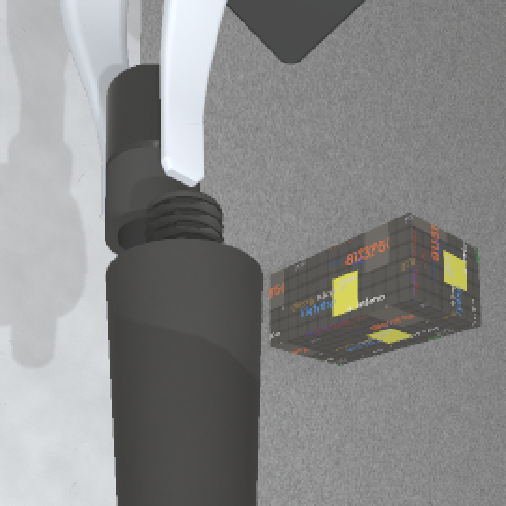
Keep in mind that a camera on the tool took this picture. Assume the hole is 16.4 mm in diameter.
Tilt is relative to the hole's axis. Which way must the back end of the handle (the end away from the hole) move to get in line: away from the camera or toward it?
Toward it

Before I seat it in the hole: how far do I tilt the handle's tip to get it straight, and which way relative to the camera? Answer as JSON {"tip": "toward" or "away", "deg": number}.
{"tip": "away", "deg": 4}

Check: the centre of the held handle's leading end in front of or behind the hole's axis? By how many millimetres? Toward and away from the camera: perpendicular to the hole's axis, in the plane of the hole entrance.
20.6 mm in front

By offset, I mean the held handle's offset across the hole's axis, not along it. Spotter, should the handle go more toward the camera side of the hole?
No

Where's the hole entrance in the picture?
(152, 239)

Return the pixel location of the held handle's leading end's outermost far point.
(183, 230)

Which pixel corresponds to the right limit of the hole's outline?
(188, 239)

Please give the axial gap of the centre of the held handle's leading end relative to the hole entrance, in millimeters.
7.2

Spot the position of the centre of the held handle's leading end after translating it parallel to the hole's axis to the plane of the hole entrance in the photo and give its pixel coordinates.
(183, 180)

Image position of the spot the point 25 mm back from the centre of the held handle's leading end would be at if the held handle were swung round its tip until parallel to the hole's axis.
(185, 323)

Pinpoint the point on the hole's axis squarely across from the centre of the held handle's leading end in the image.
(152, 266)
